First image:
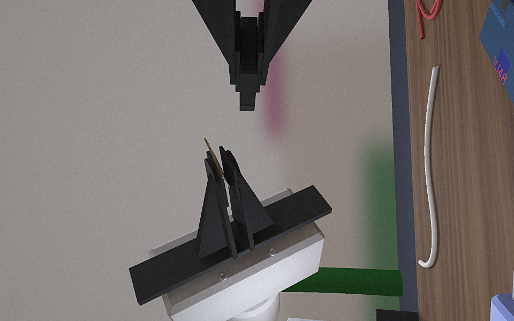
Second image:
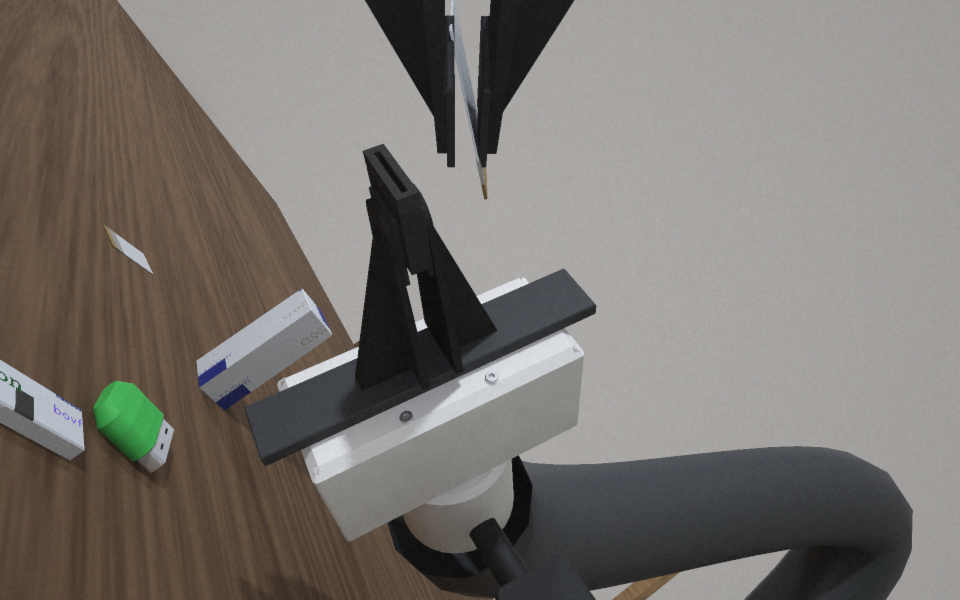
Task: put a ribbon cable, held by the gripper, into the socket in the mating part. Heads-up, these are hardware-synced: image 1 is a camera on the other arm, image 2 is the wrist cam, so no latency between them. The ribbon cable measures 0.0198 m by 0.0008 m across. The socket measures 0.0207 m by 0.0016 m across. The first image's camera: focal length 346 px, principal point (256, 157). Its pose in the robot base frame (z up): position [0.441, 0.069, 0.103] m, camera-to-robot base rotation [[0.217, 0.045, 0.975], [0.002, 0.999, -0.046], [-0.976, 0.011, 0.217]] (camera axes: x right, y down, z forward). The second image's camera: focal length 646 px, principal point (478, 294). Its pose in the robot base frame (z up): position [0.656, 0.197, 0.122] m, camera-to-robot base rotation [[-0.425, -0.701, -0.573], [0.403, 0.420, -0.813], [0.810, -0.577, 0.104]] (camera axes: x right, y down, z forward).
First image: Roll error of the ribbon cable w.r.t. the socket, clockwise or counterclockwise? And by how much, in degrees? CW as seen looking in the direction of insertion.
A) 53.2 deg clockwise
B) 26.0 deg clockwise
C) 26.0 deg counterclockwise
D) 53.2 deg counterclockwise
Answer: B

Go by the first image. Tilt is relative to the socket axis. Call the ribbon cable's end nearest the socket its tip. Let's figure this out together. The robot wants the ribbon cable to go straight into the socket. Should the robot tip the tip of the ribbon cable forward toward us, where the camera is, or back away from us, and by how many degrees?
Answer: Back away from us, 7.7 degrees.

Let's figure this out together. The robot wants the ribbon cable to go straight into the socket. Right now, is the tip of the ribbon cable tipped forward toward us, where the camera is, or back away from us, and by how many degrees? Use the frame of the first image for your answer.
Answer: Forward toward us, 7.7 degrees.

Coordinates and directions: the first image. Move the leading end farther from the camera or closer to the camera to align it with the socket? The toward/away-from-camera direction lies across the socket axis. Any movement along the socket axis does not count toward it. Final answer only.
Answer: Farther

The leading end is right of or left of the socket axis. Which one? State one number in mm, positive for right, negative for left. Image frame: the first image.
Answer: -17

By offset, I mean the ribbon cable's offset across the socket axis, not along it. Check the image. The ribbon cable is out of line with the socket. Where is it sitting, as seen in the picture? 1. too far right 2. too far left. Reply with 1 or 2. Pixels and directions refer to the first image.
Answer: 2
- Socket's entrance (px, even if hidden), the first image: (247, 85)
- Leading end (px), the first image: (213, 157)
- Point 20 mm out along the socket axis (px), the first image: (246, 107)
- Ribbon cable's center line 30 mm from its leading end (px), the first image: (221, 169)
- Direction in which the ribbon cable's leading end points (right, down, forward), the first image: [-0.01, -0.21, -0.98]
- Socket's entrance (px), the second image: (389, 170)
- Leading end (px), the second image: (485, 175)
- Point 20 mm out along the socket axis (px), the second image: (376, 106)
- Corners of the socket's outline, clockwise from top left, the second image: (373, 152), (378, 150), (407, 190), (401, 192)
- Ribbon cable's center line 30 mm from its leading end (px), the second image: (459, 52)
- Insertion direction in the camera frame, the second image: [0.06, 0.66, 0.74]
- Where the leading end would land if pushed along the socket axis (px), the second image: (487, 214)
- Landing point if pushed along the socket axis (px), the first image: (211, 147)

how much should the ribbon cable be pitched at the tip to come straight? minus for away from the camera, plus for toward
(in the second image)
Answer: -6.4°

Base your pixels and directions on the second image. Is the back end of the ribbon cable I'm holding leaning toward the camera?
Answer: No.
